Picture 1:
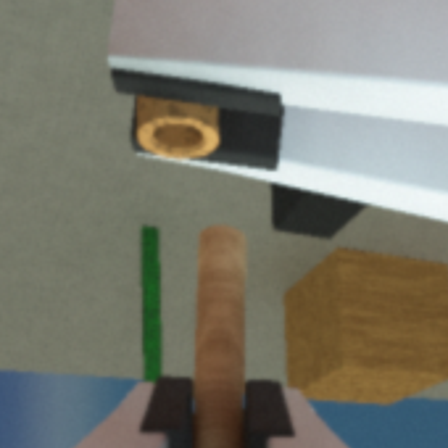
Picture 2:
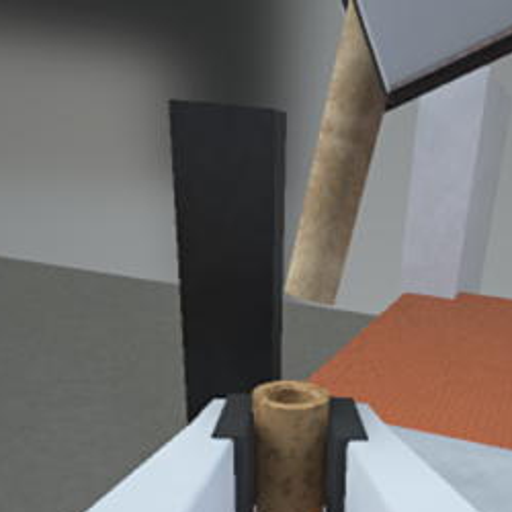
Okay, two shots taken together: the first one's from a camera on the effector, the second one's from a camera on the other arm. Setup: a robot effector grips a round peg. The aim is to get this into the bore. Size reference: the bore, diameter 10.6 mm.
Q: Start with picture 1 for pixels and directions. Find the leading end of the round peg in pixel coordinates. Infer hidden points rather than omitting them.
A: [222, 239]
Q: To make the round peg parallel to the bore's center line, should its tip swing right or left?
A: left
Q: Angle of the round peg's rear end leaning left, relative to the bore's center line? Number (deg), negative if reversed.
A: 3
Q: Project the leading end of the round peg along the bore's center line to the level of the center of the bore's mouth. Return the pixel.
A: [219, 130]
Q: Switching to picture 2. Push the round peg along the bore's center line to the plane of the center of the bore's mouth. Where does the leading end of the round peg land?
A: [307, 409]
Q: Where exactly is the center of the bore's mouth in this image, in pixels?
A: [291, 394]
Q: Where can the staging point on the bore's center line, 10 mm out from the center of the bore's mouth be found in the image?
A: [291, 350]
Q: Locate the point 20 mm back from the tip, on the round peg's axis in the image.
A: [336, 185]
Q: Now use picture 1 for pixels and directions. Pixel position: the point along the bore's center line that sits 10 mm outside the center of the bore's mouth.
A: [179, 184]
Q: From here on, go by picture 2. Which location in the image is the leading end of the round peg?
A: [309, 296]
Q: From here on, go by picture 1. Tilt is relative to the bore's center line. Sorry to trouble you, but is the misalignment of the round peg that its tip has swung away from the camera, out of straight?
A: Yes
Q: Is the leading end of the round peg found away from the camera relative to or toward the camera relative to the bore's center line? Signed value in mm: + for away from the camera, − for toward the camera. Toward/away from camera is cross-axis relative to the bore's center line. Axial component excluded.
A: -4
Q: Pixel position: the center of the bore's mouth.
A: [178, 139]
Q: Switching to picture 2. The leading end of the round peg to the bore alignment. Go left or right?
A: left
